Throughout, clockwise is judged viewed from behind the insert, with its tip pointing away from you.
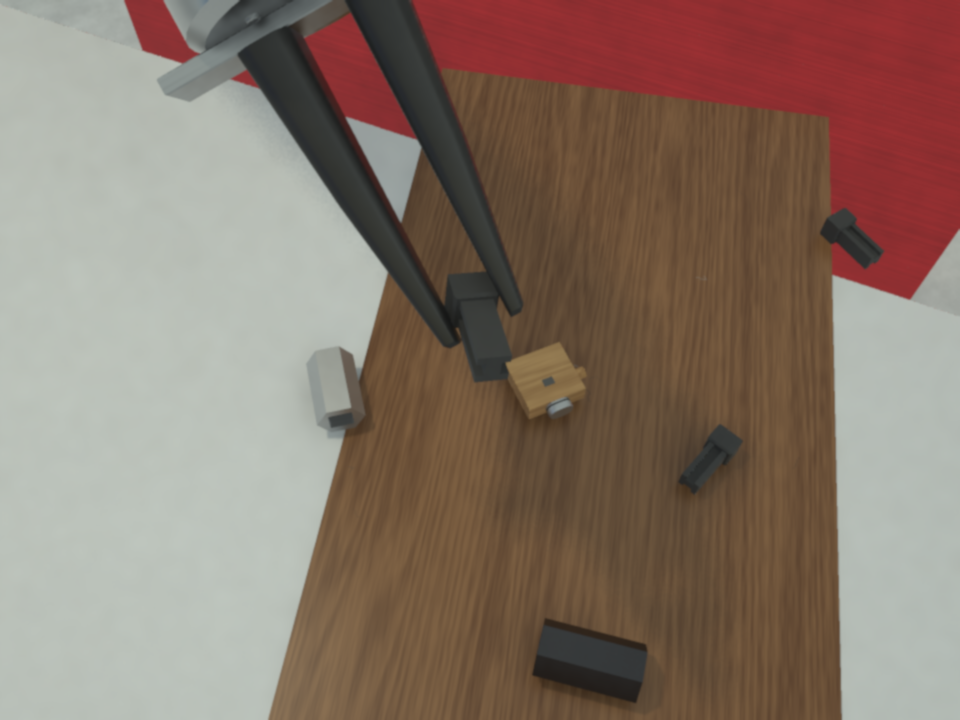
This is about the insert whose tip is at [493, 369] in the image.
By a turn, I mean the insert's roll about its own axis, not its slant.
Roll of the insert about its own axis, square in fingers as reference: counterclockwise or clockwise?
counterclockwise
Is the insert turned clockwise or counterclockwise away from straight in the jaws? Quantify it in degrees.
29° counterclockwise
